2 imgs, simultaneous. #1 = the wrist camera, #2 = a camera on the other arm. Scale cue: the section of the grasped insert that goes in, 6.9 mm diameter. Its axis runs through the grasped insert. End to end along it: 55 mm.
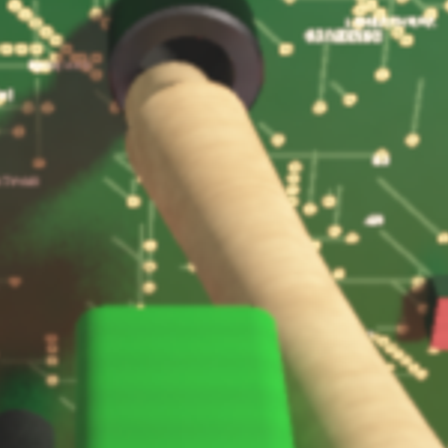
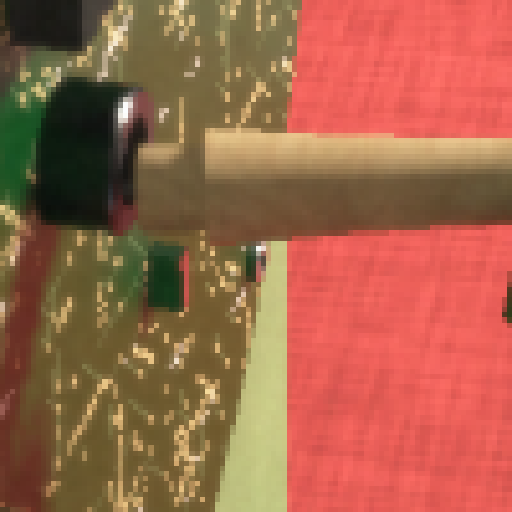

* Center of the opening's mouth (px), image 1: (186, 77)
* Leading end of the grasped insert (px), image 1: (166, 100)
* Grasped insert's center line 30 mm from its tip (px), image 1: (307, 353)
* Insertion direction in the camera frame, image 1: [0.00, -0.50, 0.87]
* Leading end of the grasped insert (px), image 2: (140, 189)
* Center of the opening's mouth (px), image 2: (134, 161)
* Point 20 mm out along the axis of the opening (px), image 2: (378, 196)
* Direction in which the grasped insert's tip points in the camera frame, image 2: [-0.99, 0.03, 0.13]
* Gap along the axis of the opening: 0.9 mm
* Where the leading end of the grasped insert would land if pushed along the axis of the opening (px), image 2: (129, 187)
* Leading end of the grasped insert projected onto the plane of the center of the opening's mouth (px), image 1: (166, 94)
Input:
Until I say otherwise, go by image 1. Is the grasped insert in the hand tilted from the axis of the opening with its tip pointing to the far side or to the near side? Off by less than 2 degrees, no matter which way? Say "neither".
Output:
neither
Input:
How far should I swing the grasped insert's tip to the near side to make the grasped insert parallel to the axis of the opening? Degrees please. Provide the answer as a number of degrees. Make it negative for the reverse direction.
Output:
1
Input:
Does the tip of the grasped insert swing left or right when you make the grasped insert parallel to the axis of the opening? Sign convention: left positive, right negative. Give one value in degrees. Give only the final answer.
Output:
-13
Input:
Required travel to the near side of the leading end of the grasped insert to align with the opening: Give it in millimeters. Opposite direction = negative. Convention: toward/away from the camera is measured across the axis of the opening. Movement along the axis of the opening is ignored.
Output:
1.4
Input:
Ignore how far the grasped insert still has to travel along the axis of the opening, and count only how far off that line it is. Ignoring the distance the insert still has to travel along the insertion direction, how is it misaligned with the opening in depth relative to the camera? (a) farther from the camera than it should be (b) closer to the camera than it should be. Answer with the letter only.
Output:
a
